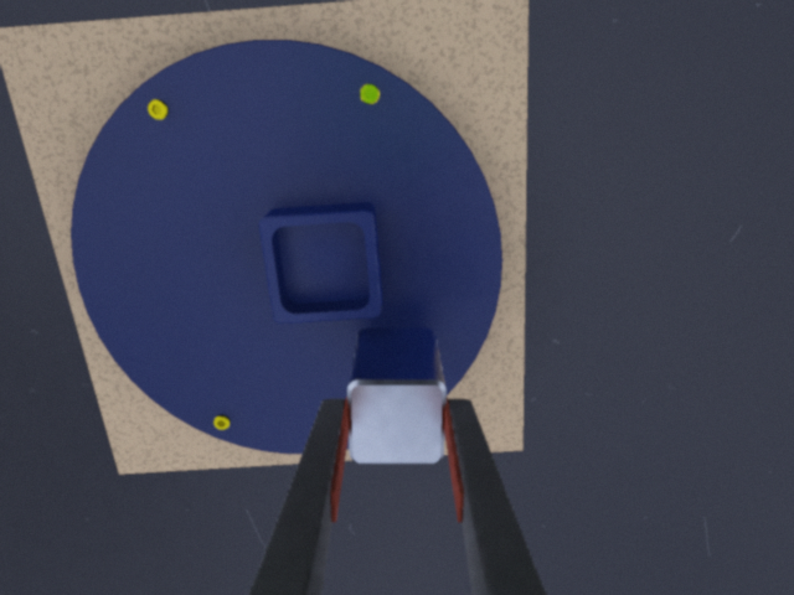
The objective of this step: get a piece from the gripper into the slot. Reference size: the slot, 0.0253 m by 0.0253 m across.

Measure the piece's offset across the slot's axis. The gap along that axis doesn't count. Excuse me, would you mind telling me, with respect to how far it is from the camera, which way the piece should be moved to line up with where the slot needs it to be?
Nearer the camera

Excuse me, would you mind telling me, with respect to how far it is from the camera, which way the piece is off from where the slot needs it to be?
Too far from the camera

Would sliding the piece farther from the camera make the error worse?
Yes

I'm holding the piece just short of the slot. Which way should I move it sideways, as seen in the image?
Left.

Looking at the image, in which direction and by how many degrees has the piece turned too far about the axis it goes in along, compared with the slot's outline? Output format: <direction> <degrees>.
clockwise 4

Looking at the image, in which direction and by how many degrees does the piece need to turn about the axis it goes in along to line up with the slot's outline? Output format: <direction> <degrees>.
counterclockwise 4

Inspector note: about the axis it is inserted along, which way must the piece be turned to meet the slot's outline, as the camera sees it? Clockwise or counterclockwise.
counterclockwise
